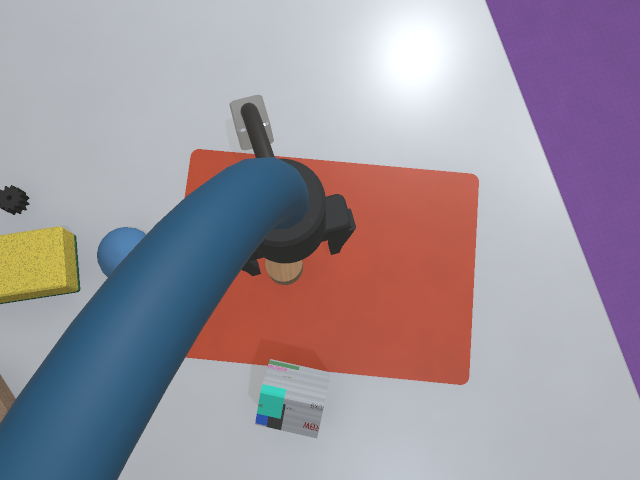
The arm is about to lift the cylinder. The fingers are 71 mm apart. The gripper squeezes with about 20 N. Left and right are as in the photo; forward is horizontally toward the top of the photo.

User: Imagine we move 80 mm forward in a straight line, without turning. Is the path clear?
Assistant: Yes
